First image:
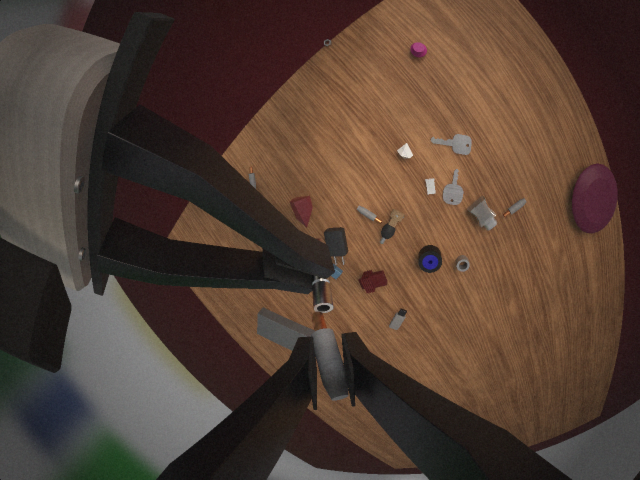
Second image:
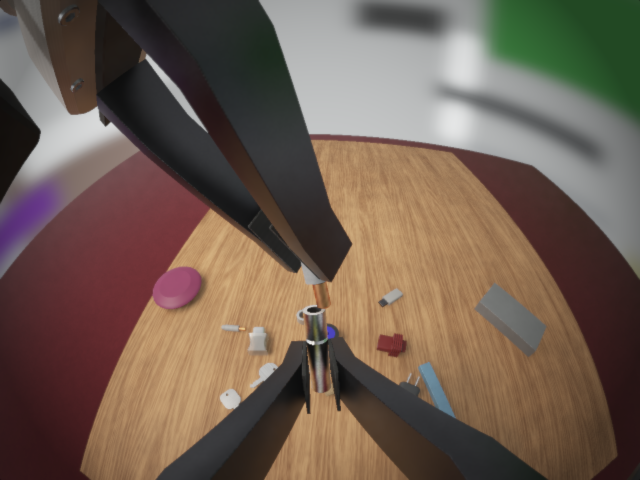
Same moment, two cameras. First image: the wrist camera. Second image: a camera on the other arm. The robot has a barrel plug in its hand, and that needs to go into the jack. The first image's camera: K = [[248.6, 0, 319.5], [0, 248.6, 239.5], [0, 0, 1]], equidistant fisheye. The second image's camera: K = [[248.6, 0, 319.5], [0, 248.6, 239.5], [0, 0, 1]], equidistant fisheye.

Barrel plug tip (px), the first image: (316, 313)
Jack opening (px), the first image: (323, 308)
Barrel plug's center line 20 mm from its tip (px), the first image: (327, 352)
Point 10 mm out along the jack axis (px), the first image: (325, 327)
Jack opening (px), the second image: (314, 309)
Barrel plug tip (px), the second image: (324, 307)
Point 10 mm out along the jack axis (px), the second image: (312, 285)
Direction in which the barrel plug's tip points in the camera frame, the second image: [0.21, 0.97, 0.09]
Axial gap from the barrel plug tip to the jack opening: 1.1 mm
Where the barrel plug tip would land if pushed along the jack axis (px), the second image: (324, 309)
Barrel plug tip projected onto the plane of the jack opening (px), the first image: (316, 311)
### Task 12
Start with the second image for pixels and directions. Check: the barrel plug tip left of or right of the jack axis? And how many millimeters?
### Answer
4.1 mm right
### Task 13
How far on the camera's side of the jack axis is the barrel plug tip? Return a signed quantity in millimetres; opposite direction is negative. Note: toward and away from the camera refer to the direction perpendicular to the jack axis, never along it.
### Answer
0.7
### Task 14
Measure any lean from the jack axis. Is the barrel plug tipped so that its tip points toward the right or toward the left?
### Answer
Its tip points toward the right.
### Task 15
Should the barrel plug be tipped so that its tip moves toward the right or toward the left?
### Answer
Its tip should move toward the left.
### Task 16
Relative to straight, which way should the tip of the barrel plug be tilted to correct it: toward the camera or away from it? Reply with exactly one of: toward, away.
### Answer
away
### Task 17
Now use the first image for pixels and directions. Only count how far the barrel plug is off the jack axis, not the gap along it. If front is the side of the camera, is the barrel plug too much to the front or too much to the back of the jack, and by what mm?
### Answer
Too much to the back, 2.6 mm.
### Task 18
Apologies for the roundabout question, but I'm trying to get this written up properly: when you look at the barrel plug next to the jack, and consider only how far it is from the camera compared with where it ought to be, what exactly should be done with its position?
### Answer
Move it closer to the camera
